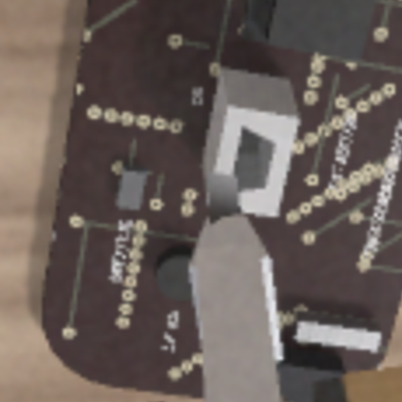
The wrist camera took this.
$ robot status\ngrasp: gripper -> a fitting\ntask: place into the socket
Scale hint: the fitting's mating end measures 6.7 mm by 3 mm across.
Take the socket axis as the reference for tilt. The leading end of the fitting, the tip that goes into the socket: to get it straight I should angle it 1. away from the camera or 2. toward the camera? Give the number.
1

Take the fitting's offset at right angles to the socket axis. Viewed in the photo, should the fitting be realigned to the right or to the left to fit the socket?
Right

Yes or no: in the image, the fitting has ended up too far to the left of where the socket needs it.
Yes

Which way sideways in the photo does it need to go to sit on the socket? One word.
right

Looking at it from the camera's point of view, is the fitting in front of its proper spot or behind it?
front

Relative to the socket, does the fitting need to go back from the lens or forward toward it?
Back from the lens, 1.0 mm.

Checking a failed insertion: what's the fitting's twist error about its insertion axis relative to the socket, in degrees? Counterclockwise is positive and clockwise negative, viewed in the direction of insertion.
18.3°

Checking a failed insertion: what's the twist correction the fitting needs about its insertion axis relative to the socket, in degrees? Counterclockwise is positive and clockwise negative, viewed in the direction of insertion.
-18.3°

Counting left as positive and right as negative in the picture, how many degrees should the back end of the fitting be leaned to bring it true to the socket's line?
-1.6°

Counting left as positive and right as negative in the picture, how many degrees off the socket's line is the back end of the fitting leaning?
1.6°
